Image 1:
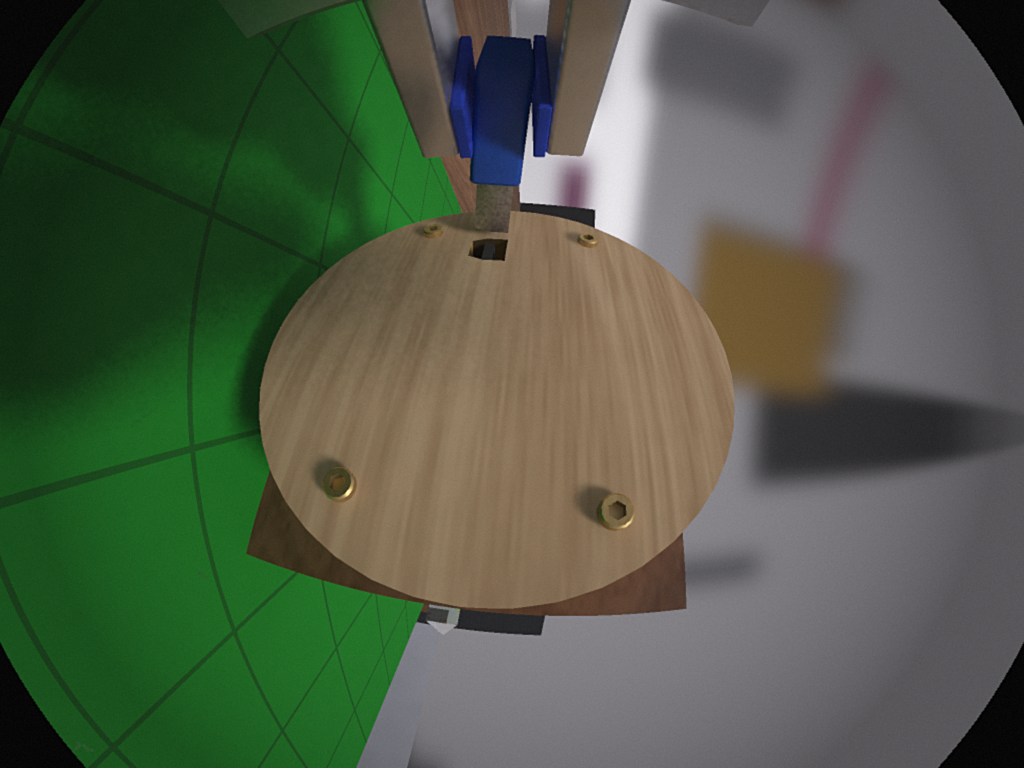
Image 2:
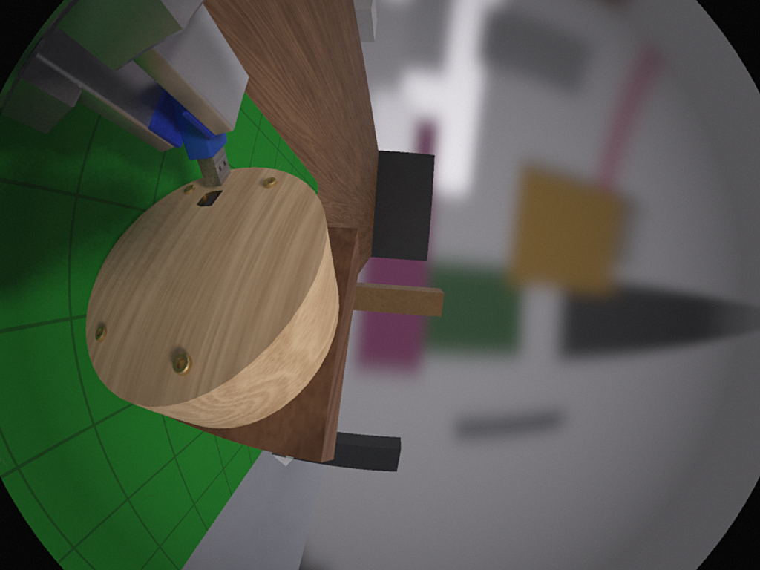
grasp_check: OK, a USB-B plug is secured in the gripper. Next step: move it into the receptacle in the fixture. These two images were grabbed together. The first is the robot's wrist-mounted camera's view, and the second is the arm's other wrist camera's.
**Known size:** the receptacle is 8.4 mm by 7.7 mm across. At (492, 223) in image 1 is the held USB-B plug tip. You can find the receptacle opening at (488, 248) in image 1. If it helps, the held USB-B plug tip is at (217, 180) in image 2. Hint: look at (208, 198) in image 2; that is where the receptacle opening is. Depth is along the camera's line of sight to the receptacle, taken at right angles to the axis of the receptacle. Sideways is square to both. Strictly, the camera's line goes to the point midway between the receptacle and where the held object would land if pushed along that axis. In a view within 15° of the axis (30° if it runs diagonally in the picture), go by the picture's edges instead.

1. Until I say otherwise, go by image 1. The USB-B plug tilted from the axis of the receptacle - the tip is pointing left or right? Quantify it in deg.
4 deg left
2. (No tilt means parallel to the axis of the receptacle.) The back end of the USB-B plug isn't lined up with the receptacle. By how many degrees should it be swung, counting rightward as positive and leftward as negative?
-4°
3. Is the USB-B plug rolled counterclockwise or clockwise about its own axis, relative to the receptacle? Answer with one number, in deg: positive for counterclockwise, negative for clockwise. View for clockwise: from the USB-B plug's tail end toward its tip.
4
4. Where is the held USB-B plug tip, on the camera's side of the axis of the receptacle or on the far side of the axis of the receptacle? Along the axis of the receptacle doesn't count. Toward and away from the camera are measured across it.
Far side
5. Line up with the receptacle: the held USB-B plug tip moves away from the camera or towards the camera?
Towards
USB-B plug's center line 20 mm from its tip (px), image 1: (498, 139)
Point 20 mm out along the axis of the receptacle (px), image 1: (487, 160)
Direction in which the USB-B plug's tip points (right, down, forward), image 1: [-0.10, 0.57, 0.82]
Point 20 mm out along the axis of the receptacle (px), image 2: (187, 146)
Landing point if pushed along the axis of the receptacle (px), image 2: (219, 184)
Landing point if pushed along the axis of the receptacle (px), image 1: (492, 230)
